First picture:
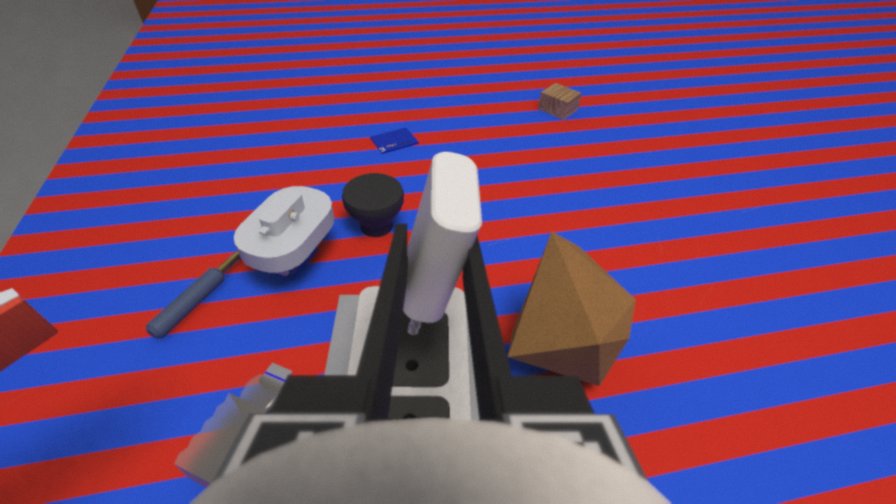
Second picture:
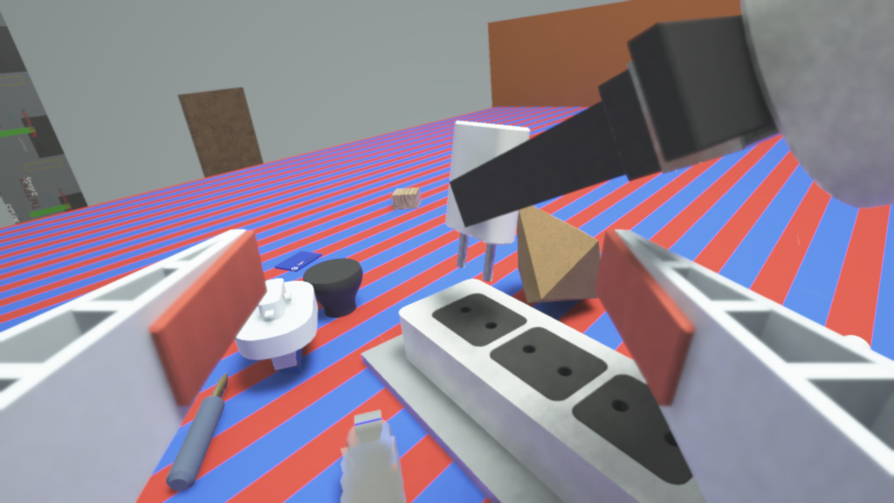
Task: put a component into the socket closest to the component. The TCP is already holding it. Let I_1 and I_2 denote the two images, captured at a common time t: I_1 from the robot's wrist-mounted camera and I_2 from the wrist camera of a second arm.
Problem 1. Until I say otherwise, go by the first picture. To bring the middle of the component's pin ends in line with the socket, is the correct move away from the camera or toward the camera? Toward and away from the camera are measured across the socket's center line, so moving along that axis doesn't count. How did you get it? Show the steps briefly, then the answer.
The first picture: tip at (413, 311), socket at (412, 345)
The second picture: tip at (473, 273), socket at (477, 317)
Let g be the gap along the axis, d the offset away from the first picture's camera, and s the offset to the right in the first picture
s ≈ 1.0 mm
In the first picture it looks 13.8 mm out along the axis: 0.55 g + 0.84 d = 13.8
In the second picture it looks 20.0 mm out along the axis: 0.84 g + 0.41 d + 0.36 s = 20.0
Solving: g = 22.6 mm, d = 1.6 mm
Answer: toward

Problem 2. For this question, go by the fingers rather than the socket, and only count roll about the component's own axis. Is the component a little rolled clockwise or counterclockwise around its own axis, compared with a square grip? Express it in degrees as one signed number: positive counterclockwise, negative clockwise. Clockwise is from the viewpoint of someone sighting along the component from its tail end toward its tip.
0

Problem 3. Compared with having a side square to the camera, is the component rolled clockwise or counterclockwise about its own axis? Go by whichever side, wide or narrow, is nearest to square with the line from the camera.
counterclockwise

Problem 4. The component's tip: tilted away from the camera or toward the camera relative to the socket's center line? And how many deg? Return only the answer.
away, 1°

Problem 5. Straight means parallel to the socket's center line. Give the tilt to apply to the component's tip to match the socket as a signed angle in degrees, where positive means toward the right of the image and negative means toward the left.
+13°

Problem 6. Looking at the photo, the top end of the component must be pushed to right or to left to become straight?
left

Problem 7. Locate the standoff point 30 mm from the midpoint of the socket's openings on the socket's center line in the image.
(410, 303)

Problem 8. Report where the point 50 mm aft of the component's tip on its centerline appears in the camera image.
(443, 223)

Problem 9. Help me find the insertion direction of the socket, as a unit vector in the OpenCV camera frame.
[-0.03, 0.70, 0.72]

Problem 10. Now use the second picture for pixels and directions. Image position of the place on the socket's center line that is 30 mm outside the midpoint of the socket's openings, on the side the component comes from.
(473, 260)

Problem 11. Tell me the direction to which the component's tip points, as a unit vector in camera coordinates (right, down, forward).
[-0.09, 0.95, 0.29]

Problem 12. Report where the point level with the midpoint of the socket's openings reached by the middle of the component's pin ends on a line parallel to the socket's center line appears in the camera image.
(476, 315)

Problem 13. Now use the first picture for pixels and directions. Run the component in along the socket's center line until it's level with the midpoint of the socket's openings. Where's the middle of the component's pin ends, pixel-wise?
(414, 342)
